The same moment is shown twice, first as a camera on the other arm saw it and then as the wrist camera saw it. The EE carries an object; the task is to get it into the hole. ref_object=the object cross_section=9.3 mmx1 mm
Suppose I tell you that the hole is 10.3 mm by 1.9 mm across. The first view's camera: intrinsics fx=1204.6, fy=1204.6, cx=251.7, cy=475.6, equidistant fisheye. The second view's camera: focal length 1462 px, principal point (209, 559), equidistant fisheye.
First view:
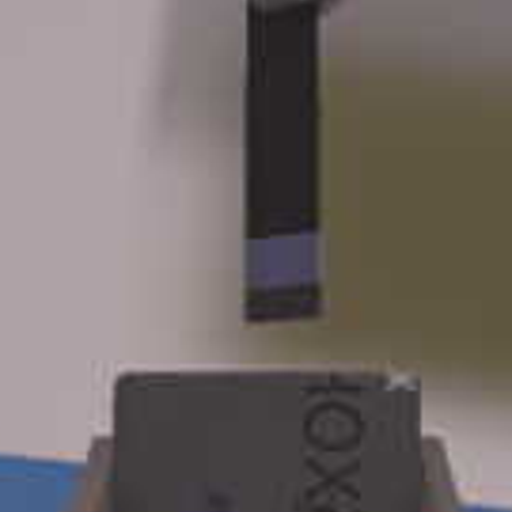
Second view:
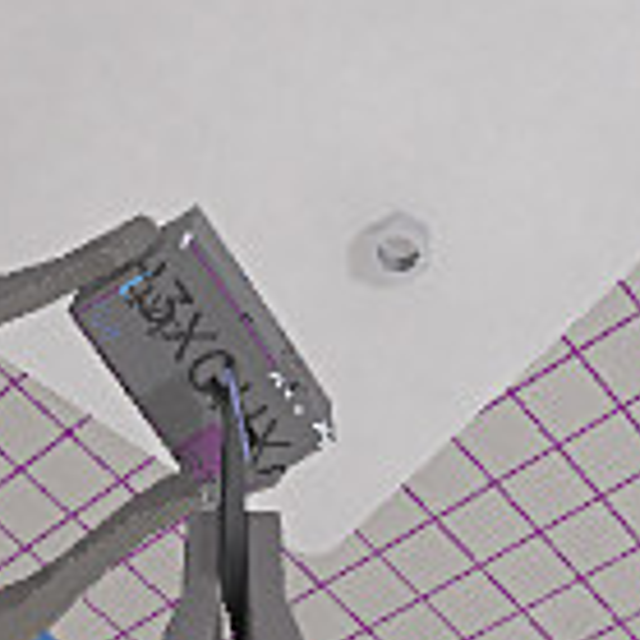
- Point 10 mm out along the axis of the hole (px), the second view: (229, 444)
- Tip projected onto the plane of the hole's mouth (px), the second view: (237, 373)
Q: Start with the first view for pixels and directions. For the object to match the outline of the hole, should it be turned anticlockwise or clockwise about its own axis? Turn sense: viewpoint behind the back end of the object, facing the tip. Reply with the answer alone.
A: Anticlockwise
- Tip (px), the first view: (283, 320)
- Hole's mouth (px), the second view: (231, 414)
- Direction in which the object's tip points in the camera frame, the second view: [0.02, -0.43, 0.90]
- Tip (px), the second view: (235, 395)
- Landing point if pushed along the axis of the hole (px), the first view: (282, 387)
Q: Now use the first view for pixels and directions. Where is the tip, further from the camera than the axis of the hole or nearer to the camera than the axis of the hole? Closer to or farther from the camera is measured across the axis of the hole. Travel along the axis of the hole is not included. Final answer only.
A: Further
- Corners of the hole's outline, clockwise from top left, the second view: (202, 385), (215, 377), (261, 443), (248, 450)
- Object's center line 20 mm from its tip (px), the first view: (282, 157)
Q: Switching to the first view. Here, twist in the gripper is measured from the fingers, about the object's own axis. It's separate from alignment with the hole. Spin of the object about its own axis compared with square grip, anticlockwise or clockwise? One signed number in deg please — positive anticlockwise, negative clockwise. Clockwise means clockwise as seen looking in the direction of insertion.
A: +11
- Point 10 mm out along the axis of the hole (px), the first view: (319, 295)
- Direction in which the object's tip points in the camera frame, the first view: [0.00, 1.00, -0.09]
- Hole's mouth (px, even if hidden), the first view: (319, 383)
